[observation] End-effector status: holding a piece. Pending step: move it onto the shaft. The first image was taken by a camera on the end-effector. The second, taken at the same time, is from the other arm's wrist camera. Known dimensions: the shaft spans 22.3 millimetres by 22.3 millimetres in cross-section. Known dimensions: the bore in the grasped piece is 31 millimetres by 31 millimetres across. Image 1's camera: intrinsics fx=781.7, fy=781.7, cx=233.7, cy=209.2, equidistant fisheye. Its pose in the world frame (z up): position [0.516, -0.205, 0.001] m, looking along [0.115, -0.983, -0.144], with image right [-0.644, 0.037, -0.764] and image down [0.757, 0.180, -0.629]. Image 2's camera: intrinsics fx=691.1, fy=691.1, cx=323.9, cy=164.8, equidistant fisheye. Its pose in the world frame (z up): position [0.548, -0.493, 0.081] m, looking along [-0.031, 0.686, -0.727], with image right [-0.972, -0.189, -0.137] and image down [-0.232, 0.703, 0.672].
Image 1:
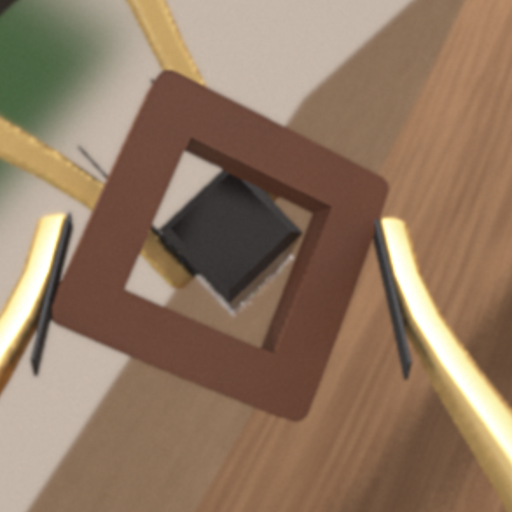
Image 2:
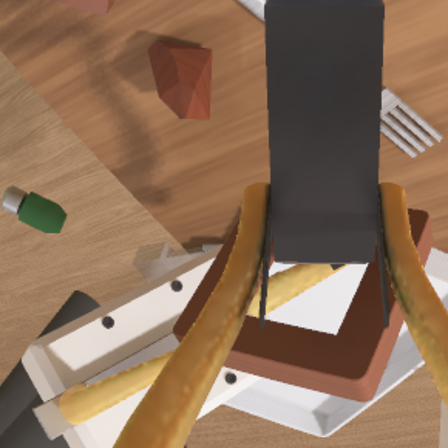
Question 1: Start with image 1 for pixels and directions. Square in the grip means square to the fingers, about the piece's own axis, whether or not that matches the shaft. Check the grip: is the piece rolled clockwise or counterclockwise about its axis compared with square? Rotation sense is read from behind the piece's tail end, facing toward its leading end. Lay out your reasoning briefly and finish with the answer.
Across its leading end, its midline runs from (168, 373) to (265, 136)
Square in the fingers, that would run from (217, 382) to (219, 123)
So it's rolled about 22° clockwise
Answer: clockwise

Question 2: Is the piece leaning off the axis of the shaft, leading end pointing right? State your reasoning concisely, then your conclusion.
Leading end at (218, 251)
10 mm back along its center line: (233, 246)
If it were straight, that would be at (216, 245)
The difference has a component of 16.8 px right
At about 5.38 px/mm, that's 16.8 / 5.38 = 3.1 mm
Its tail end leans asin(3.1 / 10) = 18° that way, so its leading end points left
Answer: no

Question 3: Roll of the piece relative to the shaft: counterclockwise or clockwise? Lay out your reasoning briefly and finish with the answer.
Across its leading end, its midline runs from (168, 373) to (265, 136)
Matched to the shaft, that would run from (123, 341) to (305, 167)
So it's rolled about 24° counterclockwise
Answer: counterclockwise

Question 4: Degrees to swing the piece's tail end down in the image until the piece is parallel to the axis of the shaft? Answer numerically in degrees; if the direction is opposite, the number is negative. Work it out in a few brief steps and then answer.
Leading end at (218, 251)
10 mm back along its center line: (233, 246)
If it were straight, that would be at (216, 245)
The difference has a component of 0.3 px down in the image
At about 5.35 px/mm, that's 0.3 / 5.35 = 0.1 mm
Its tail end leans asin(0.1 / 10) = 1° that way, so its leading end points up in the image
Answer: -1

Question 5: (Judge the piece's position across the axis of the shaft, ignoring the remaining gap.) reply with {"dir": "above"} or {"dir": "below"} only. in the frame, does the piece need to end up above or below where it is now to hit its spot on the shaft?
{"dir": "above"}

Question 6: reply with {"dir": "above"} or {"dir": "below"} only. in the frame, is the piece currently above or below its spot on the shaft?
{"dir": "below"}
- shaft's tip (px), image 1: (230, 229)
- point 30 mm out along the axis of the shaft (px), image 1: (227, 208)
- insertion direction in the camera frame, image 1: [0.02, 0.15, 0.99]
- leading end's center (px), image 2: (302, 272)
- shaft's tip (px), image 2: (324, 241)
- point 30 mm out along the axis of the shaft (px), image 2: (324, 335)
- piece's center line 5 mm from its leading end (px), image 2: (307, 284)
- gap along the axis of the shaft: 11.2 mm
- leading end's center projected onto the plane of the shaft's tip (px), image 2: (301, 235)
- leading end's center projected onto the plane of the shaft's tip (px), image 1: (220, 256)
